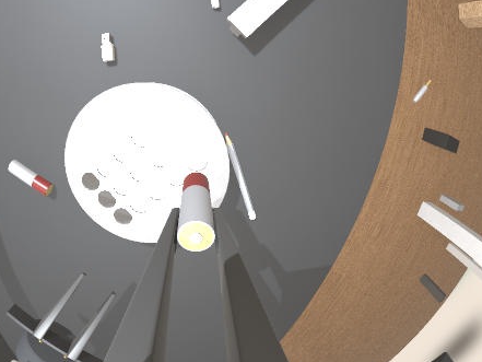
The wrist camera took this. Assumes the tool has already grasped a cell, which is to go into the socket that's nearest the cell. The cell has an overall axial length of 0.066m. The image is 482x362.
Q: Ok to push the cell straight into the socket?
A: Yes. It's lined up and straight, so push it straight in.
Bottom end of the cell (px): (196, 183)
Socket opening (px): (196, 161)
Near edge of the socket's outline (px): (196, 150)
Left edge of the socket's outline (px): (185, 161)
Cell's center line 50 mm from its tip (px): (196, 221)

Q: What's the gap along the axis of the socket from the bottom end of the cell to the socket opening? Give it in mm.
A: Unclear from this far: roughly 45 to 69 mm. A closer look would settle it.
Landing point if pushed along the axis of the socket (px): (196, 161)
